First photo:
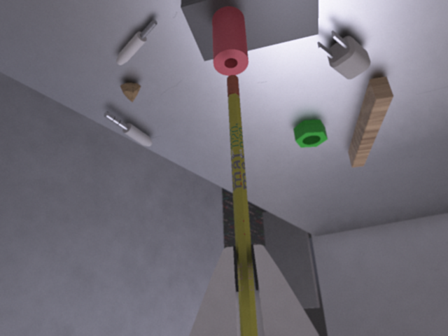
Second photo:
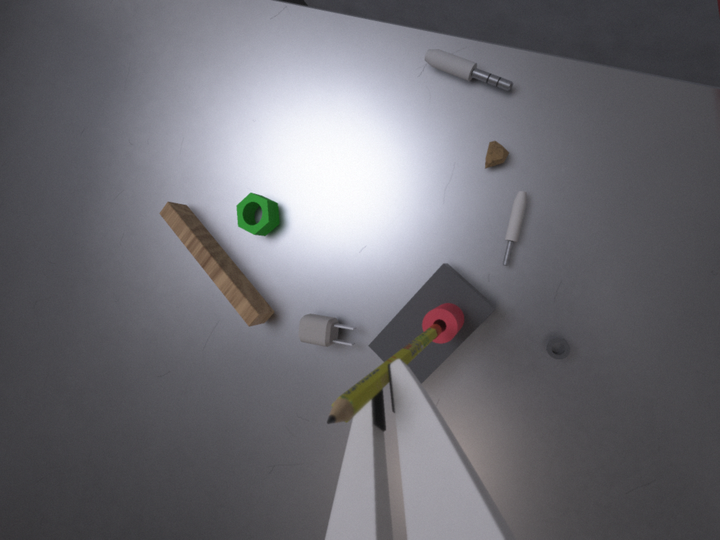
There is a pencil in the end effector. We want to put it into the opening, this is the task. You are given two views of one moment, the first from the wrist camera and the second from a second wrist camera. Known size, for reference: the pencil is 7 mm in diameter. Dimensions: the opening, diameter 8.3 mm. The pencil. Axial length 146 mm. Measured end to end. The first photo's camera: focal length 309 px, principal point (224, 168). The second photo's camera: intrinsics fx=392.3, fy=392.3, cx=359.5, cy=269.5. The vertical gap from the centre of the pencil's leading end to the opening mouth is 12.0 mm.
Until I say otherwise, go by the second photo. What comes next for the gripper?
It's lined up and straight, so slide it straight in.
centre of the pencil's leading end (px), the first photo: (232, 77)
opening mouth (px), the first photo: (230, 63)
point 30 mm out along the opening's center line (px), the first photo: (233, 102)
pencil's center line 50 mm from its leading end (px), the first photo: (237, 151)
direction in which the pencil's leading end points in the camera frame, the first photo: [-0.04, -0.89, 0.45]
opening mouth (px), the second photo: (439, 326)
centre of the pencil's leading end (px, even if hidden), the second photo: (436, 329)
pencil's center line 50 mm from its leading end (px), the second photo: (417, 346)
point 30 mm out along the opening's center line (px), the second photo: (430, 333)
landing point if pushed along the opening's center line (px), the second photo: (439, 326)
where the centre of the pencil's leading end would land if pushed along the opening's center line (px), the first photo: (231, 62)
